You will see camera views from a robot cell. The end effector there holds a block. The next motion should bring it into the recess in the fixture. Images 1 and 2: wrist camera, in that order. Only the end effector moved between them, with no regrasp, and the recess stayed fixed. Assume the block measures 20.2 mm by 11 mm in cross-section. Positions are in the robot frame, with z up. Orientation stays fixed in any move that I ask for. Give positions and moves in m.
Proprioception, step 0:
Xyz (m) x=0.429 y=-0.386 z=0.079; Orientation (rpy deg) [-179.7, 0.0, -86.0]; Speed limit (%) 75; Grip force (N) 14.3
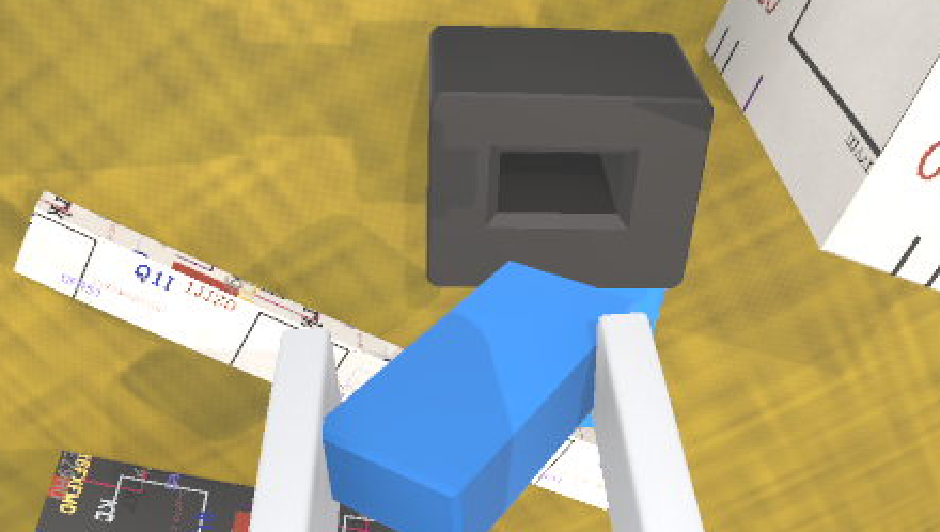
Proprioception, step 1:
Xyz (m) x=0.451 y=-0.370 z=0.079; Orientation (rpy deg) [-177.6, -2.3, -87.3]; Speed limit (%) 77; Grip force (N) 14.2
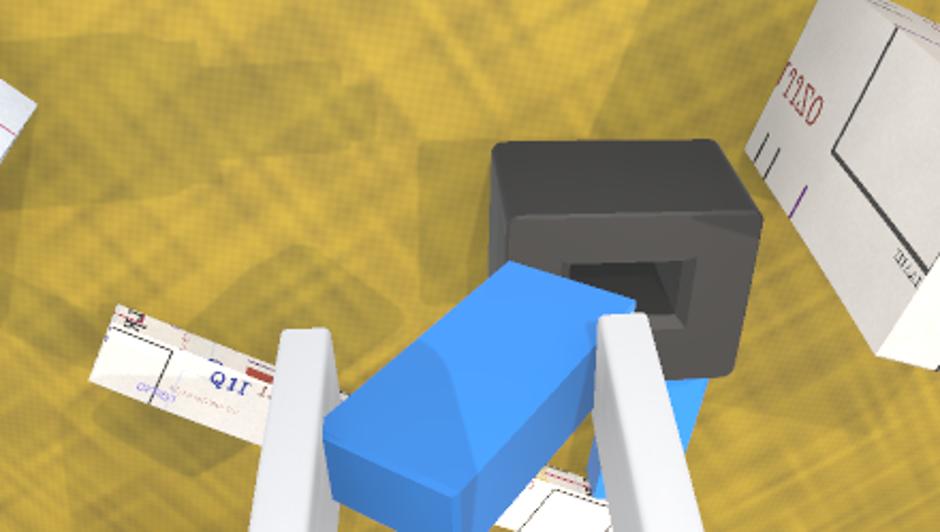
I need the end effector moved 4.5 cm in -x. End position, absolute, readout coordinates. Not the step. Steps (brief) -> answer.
Now at x=0.451 y=-0.370 z=0.079
Move by x=-0.045 y=0.000 z=0.000
x: 0.451 - 0.045 = 0.406
y: -0.370 + 0.000 = -0.370
z: 0.079 + 0.000 = 0.079
Final answer: x=0.406 y=-0.370 z=0.079
